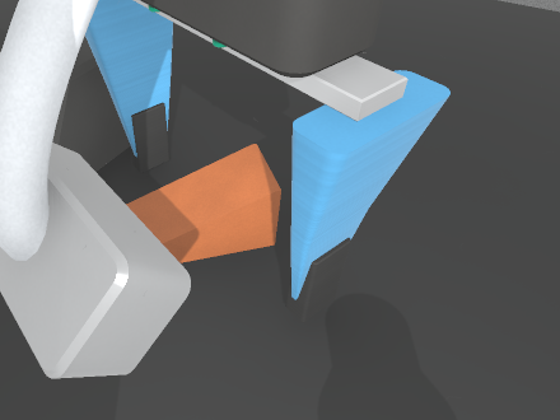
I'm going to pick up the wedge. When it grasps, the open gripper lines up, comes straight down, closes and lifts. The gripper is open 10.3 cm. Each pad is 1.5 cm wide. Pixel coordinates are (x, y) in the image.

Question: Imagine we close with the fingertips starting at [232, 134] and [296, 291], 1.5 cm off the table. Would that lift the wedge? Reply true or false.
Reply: true
